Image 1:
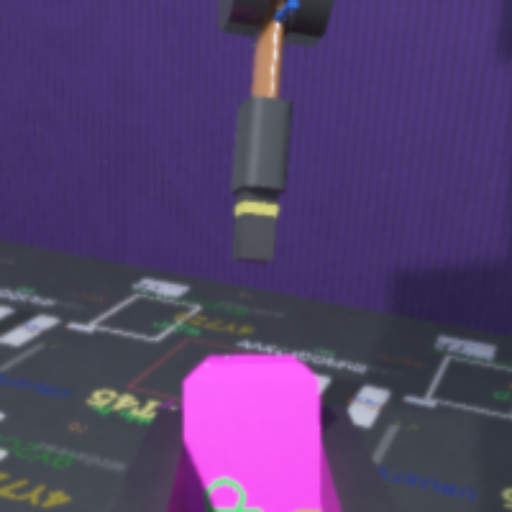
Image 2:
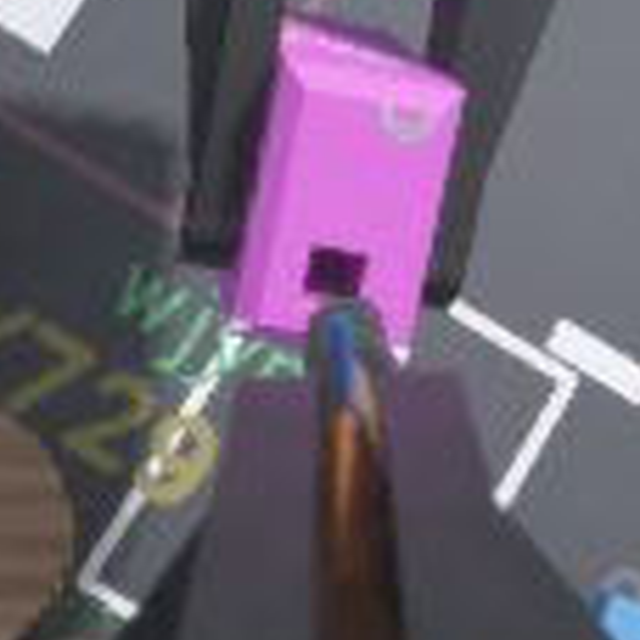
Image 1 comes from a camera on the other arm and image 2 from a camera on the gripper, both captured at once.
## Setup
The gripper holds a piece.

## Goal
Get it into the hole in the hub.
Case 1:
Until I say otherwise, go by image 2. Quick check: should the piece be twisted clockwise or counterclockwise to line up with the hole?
clockwise
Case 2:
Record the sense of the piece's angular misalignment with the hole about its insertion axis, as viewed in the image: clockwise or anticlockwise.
anticlockwise
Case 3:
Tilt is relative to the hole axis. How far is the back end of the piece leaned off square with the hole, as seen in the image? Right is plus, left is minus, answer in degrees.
-6°
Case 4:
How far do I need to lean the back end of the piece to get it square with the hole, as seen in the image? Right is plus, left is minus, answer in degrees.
6°
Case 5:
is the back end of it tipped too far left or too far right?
left
